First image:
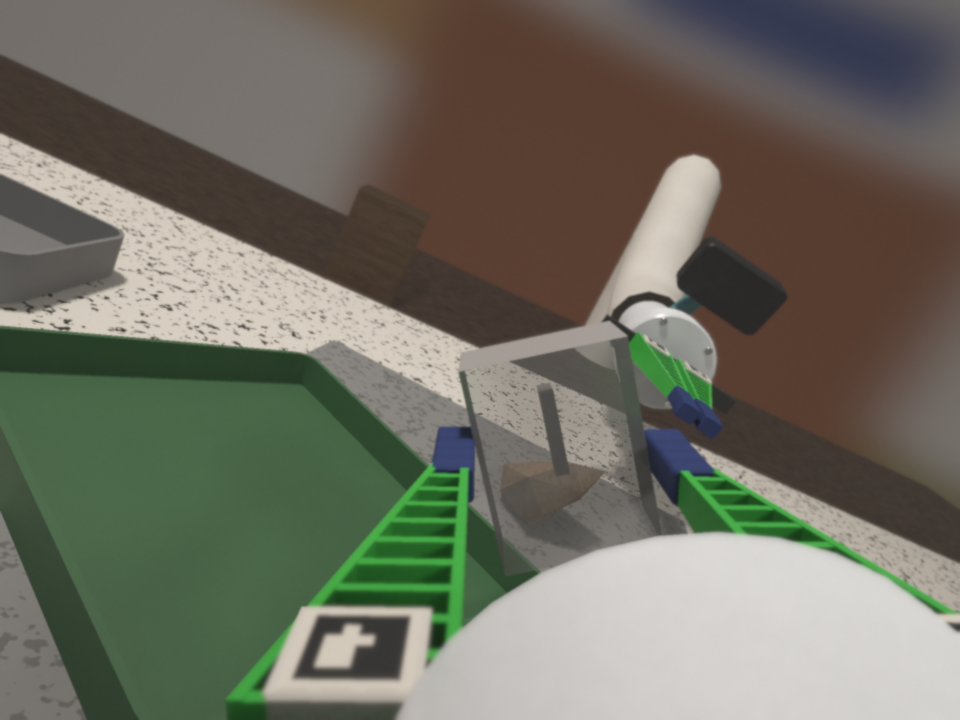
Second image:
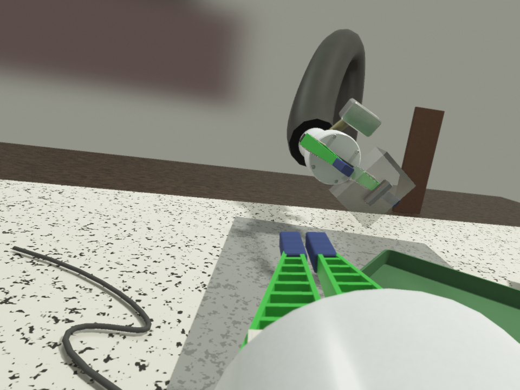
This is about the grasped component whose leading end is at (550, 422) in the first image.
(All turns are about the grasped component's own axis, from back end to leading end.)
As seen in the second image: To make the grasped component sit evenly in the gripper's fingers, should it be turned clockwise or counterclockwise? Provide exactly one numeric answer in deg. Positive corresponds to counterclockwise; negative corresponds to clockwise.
+13
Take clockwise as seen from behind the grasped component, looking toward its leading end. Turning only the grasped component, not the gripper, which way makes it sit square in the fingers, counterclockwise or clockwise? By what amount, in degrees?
clockwise, 13°
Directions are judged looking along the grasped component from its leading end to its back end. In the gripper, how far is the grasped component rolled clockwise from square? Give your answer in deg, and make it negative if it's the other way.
+13
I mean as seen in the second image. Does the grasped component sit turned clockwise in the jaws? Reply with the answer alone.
yes
